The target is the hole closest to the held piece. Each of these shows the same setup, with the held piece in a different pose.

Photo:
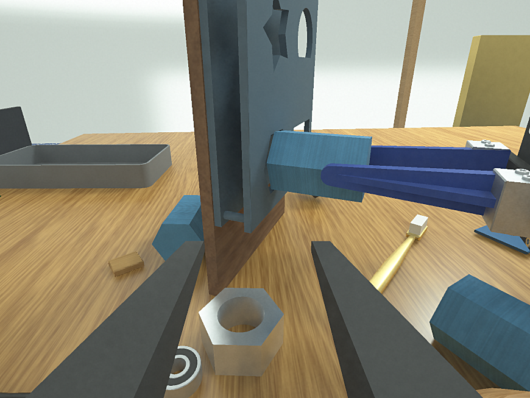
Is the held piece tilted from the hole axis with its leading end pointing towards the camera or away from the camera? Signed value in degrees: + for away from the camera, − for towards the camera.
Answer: 0
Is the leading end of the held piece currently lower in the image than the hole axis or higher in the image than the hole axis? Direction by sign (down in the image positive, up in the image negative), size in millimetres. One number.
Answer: -1.3

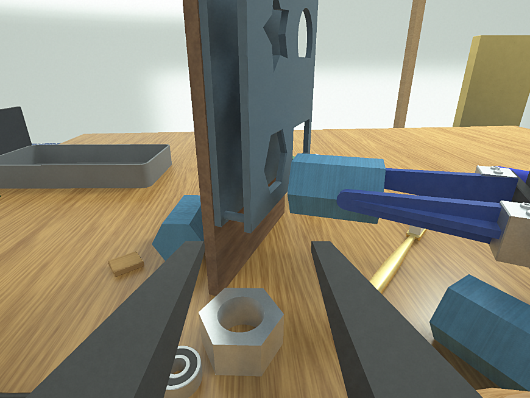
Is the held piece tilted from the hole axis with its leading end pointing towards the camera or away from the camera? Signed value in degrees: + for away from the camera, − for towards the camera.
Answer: -5
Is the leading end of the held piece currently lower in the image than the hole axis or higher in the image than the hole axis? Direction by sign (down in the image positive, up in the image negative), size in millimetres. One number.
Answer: 12.6

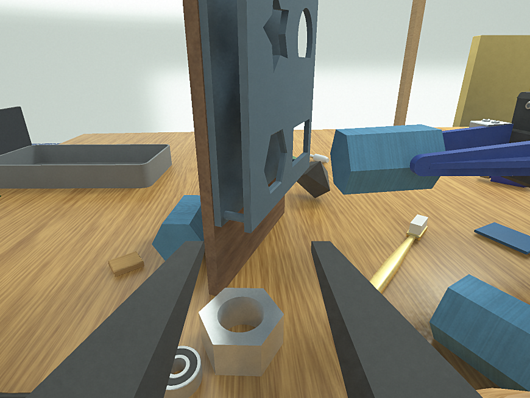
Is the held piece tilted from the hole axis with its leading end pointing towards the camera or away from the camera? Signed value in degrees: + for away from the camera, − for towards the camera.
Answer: -25
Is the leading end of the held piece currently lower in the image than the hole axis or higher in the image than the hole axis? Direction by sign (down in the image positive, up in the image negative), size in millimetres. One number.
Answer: -3.8

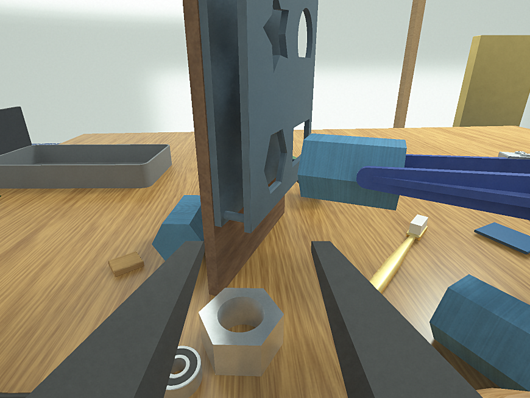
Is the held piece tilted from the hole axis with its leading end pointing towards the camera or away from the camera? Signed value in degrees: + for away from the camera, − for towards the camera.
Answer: -1
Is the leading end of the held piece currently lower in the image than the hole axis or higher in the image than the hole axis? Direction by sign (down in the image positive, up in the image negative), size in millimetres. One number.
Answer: 0.2

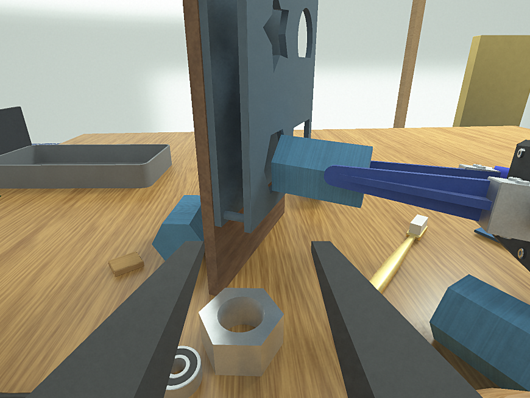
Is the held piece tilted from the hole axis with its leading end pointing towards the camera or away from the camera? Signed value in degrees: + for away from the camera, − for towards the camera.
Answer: -1
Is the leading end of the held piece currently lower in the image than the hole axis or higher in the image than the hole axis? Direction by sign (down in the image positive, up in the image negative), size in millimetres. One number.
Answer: 1.1
